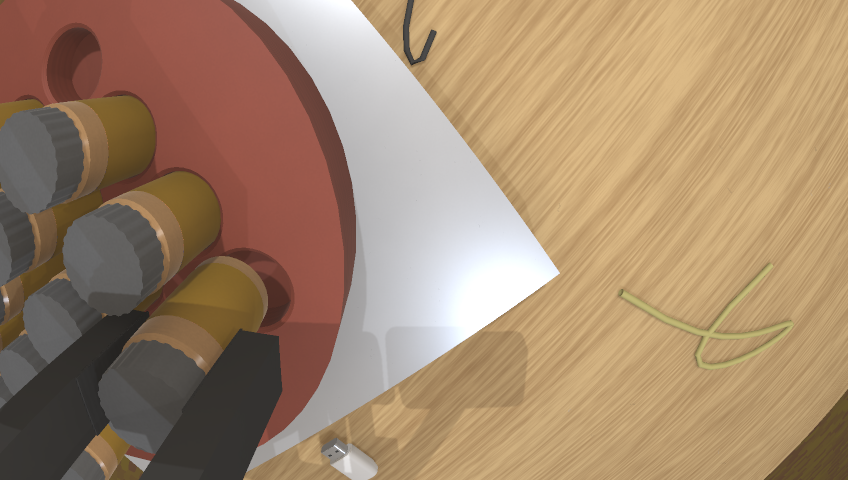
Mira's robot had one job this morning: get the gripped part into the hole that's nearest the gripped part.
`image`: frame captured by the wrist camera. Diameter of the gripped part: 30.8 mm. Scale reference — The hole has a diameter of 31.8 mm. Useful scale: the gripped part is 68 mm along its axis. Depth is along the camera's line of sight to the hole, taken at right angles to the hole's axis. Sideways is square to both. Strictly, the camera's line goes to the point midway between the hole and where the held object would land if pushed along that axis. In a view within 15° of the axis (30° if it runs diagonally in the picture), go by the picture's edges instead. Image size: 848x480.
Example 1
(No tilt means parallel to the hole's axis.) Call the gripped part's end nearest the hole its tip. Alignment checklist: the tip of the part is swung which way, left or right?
left
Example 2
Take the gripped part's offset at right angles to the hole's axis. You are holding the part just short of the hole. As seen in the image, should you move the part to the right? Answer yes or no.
Yes
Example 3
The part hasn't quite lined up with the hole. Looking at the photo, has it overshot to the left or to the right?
It has overshot to the left.
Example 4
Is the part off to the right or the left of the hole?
It's off to the left.
